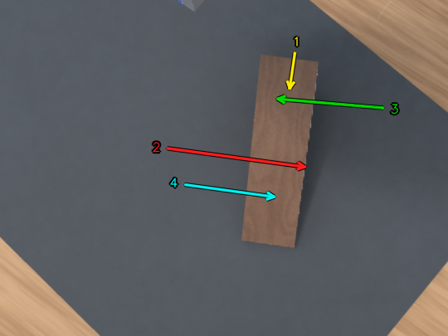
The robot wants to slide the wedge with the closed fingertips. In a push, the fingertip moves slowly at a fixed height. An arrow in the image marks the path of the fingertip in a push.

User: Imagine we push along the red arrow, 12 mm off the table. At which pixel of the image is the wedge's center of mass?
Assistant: (282, 134)

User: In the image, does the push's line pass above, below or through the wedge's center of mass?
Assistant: Below it

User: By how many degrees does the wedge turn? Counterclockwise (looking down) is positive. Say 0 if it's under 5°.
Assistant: 51
